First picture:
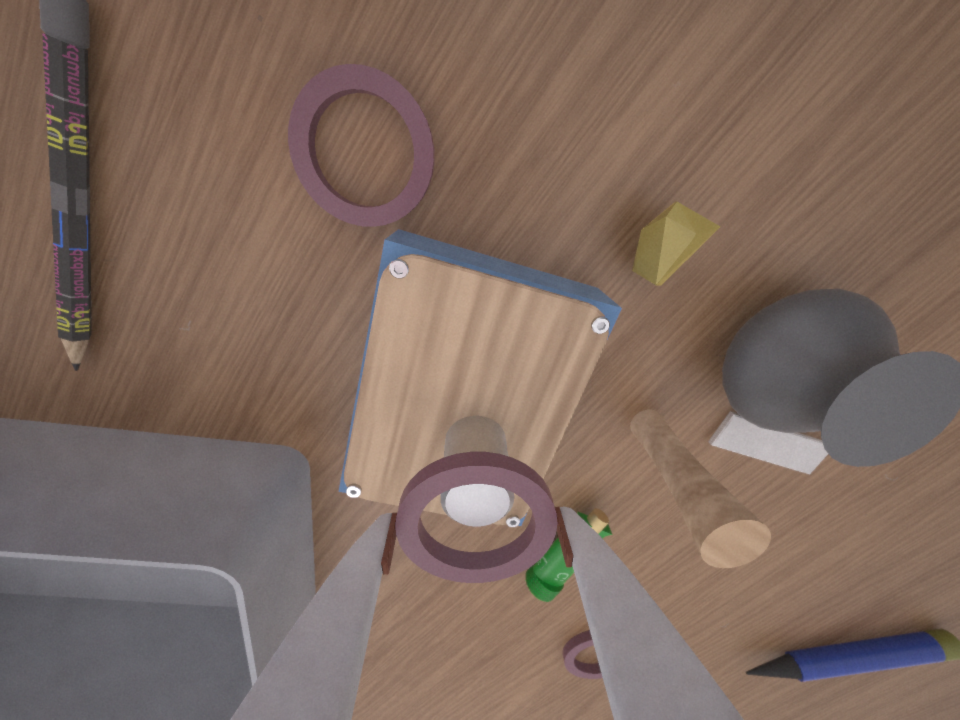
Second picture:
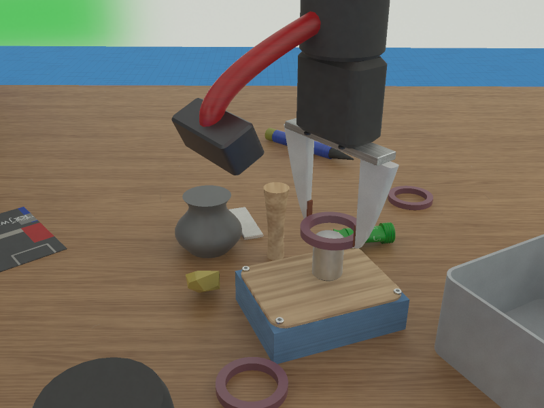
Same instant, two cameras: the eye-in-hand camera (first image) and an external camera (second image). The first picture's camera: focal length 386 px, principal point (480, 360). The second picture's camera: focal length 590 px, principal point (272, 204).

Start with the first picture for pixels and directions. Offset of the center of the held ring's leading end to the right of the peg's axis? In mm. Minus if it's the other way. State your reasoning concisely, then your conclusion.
Leading end at (476, 512), peg at (477, 503)
Gap along the axis ≈ 1.8 mm
Pushed straight on, it lands at (476, 508)
Its miss has a component of 1.5 px to the left
Scale that way ≈ 3.15 px/mm
Offset = 1.5 / 3.15 = 0.5 mm
Final answer: -0.5
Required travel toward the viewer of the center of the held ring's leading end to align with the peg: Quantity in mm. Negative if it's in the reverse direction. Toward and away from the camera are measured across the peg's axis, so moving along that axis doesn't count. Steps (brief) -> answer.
The first picture: leading end at (476, 512), peg at (477, 503)
The second picture: leading end at (331, 234), peg at (329, 236)
Let g be the gap along the axis, d the offset away from the first picture's camera, and s the offset to the right in the first picture
s ≈ -0.5 mm
In the first picture it looks 2.9 mm out along the axis: 0.71 g + 0.7 d = 2.9
In the second picture it looks 1.9 mm across the axis (right is positive): 0.7 d - 0.72 s = 1.9
Solving: g = 1.9 mm, d = 2.2 mm
Final answer: +2.2
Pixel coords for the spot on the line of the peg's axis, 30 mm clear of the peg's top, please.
(480, 595)
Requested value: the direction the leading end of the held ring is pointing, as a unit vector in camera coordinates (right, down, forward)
[-0.03, -0.42, 0.91]
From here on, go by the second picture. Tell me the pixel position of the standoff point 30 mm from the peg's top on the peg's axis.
(331, 201)
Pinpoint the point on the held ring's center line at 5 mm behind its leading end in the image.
(332, 228)
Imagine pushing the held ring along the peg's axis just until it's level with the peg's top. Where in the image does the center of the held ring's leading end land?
(331, 236)
